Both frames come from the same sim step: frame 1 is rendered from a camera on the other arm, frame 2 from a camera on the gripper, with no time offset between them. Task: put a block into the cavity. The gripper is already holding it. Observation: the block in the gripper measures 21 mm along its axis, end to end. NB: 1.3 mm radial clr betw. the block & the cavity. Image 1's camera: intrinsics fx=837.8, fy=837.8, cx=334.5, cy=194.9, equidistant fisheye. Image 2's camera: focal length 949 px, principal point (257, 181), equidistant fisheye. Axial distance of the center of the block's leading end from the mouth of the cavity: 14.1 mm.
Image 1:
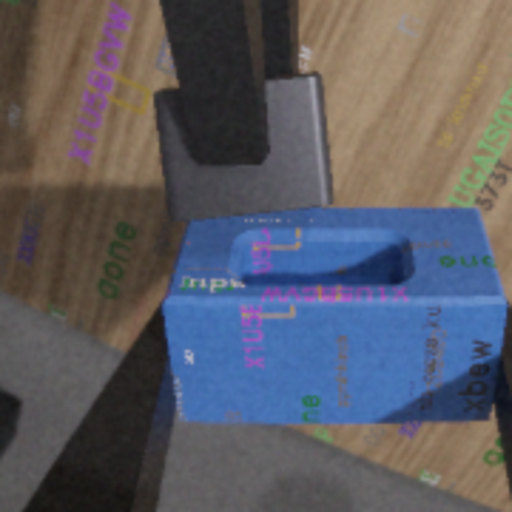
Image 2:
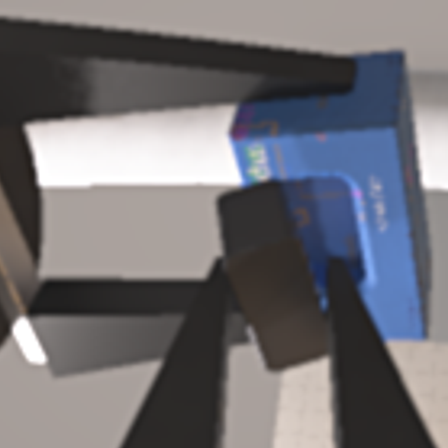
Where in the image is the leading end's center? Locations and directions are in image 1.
(252, 206)

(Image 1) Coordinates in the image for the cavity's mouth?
(321, 256)

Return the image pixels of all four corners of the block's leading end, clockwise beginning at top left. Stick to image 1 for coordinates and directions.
(176, 207), (330, 190), (336, 205), (167, 224)

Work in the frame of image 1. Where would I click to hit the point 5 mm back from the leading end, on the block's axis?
(248, 177)

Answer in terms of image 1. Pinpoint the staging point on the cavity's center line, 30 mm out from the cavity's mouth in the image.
(320, 103)

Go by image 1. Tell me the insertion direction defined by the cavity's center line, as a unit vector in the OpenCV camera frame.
[0.00, 0.88, 0.48]

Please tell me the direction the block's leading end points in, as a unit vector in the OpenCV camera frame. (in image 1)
[0.09, 0.98, 0.19]

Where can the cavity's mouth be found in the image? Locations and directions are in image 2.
(321, 239)

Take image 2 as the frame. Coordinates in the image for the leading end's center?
(267, 243)

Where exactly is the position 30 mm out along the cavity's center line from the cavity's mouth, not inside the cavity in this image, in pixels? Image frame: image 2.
(302, 345)

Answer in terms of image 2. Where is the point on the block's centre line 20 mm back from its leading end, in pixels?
(281, 305)

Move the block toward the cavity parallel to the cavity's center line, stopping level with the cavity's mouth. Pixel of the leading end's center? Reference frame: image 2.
(278, 198)

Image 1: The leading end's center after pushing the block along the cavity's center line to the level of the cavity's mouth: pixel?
(256, 276)

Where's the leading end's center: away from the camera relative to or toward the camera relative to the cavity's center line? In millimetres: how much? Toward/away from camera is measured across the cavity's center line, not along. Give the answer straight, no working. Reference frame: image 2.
toward, 8.6 mm

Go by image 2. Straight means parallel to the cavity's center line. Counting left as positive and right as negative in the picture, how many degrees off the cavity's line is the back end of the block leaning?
-14.3°

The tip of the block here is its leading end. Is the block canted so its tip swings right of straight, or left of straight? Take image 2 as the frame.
Left

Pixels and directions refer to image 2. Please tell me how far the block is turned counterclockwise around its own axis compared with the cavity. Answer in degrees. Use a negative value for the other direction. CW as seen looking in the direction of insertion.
+5.2

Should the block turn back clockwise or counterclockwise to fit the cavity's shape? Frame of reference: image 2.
clockwise

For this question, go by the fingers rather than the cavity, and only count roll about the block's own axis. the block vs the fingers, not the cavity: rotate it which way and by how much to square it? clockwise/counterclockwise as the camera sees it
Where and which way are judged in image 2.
clockwise, 16.2°

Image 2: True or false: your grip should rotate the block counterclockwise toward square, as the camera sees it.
False

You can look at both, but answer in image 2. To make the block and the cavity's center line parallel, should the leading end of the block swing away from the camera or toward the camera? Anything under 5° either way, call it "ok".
toward

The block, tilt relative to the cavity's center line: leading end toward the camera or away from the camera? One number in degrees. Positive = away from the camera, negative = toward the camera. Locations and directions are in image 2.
+11.1
